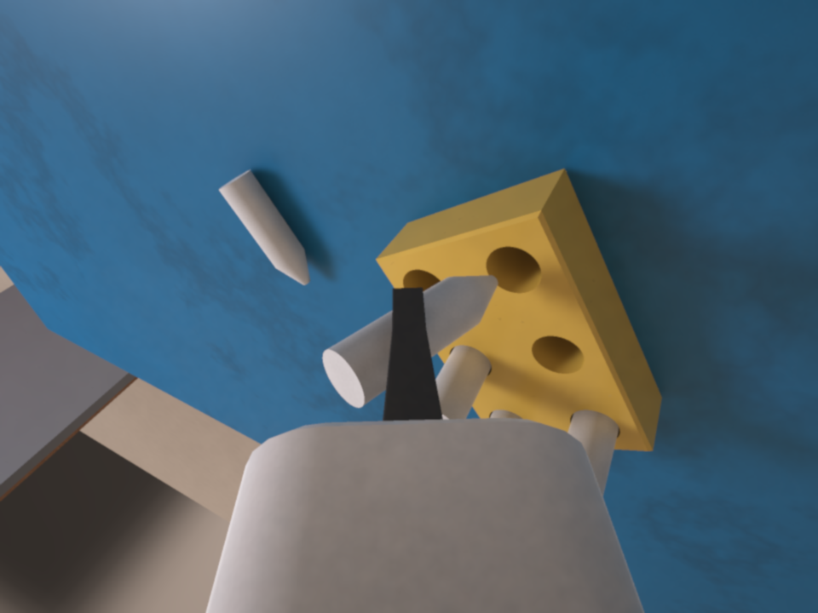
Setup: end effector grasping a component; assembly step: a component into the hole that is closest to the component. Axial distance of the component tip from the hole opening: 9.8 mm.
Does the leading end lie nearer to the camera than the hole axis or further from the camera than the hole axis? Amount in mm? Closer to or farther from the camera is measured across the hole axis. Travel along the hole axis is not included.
2 mm further
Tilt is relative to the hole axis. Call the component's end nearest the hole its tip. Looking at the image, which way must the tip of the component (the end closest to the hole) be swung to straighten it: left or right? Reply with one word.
left
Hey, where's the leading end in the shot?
(492, 281)
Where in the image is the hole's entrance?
(513, 270)
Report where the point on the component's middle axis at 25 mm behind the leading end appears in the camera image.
(450, 308)
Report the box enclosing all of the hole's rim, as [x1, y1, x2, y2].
[486, 246, 541, 293]
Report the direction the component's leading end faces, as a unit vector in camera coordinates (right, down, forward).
[0.73, -0.45, 0.52]
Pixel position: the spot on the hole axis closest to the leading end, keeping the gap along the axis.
(505, 284)
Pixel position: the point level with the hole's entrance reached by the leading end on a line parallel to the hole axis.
(500, 267)
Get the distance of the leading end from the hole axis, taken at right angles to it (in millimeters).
5
